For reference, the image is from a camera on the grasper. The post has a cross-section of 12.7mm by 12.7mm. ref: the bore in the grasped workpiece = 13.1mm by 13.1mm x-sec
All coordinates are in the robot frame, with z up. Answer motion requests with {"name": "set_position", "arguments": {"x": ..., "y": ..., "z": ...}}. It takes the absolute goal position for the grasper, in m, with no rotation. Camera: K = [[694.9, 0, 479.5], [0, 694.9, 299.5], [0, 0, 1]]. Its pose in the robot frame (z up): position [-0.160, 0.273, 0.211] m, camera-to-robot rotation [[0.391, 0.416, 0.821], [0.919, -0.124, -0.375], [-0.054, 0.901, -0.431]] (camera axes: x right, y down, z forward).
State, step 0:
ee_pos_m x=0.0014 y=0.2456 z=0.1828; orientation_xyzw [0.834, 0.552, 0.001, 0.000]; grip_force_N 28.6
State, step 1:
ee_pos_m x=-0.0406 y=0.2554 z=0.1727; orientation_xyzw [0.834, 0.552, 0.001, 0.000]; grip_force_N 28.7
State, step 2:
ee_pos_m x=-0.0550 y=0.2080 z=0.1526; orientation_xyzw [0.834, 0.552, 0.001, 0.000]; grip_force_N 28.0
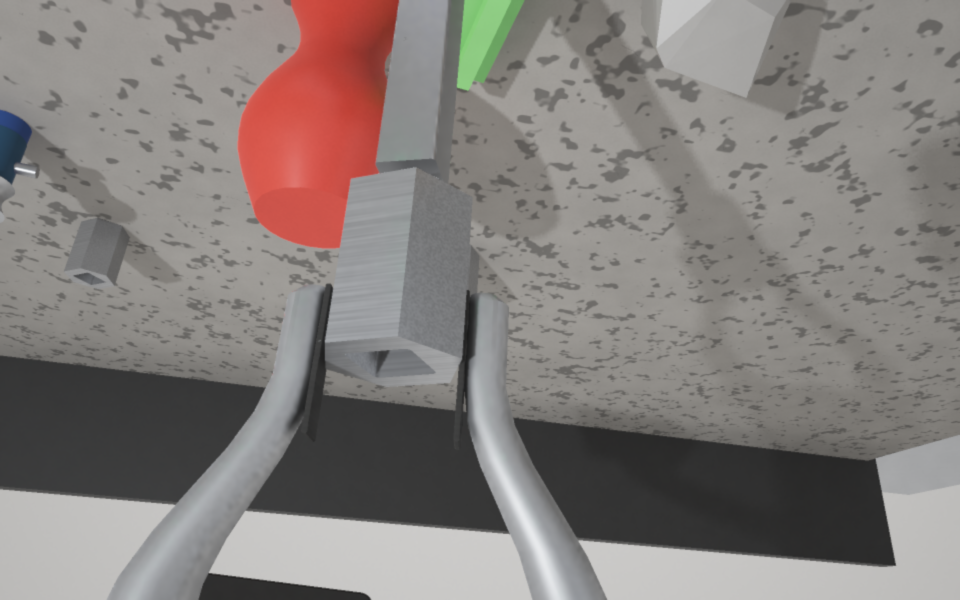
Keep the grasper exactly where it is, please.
{"name": "set_position", "arguments": {"x": -0.0550, "y": 0.2080, "z": 0.1526}}
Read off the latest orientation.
[0.834, 0.552, 0.001, 0.000]
